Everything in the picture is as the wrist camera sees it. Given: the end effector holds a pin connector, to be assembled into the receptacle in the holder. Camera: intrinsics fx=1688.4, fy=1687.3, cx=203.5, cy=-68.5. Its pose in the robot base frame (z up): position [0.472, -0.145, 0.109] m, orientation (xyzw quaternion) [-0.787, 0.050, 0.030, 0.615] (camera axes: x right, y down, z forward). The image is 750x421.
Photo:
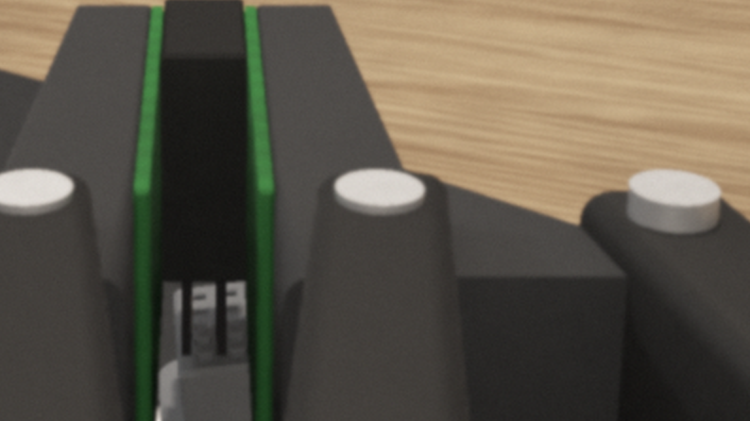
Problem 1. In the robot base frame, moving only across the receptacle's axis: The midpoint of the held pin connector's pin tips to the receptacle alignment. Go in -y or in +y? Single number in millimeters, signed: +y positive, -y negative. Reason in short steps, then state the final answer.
Move right ≈ 1.0 mm, along [1.00, 0.01, 0.00]
Move away from the camera ≈ 2.1 mm, along [-0.01, 1.00, 0.00]
y: 1.0 × 0.01 + 2.1 × 1.0 = 2.1 mm
Answer: 2.1

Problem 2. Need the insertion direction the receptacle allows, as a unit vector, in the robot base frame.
[0.00, 0.00, -1.00]

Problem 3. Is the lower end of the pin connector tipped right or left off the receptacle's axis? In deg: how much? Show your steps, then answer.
Lower end at [204, 320]
20 mm back along its center line: [204, 74]
If it were straight, that would be at [174, 75]
The difference has a component of 28.9 px right
At about 13.51 px/mm, that's 28.9 / 13.51 = 2.1 mm
Its top leans asin(2.1 / 20) = 6° that way, so its lower end points left
Answer: 6° left

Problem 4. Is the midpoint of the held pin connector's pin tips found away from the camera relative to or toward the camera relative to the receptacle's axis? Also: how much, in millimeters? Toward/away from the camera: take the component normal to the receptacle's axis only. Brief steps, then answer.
Lower end at [204, 320], receptacle at [217, 323]
Gap along the axis ≈ 1.5 mm
Pushed straight in, it lands at [206, 337]
Its miss has a component of 12.7 px toward the camera
Scale that way ≈ 6.04 px/mm
Offset = 12.7 / 6.04 = 2.1 mm
Answer: 2.1 mm toward

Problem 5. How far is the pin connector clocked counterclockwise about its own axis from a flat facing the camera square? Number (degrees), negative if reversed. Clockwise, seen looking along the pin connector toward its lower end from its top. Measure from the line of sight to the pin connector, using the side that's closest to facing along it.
0

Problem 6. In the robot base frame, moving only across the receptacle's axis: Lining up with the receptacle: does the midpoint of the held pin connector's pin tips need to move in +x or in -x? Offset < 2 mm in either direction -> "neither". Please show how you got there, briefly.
Move right ≈ 1.0 mm, along [1.00, 0.01, 0.00]
Move away from the camera ≈ 2.1 mm, along [-0.01, 1.00, 0.00]
x: 1.0 × 1.0 + 2.1 × -0.01 = 1.0 mm
Answer: neither

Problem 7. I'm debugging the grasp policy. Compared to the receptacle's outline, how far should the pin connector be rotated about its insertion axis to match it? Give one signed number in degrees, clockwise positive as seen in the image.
-2°

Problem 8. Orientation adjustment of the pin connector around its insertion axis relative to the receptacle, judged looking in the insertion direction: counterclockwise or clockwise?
counterclockwise

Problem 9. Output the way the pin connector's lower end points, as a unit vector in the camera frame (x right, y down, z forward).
[0.00, 0.97, 0.26]

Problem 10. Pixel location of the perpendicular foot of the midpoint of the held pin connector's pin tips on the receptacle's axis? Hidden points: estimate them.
[215, 306]
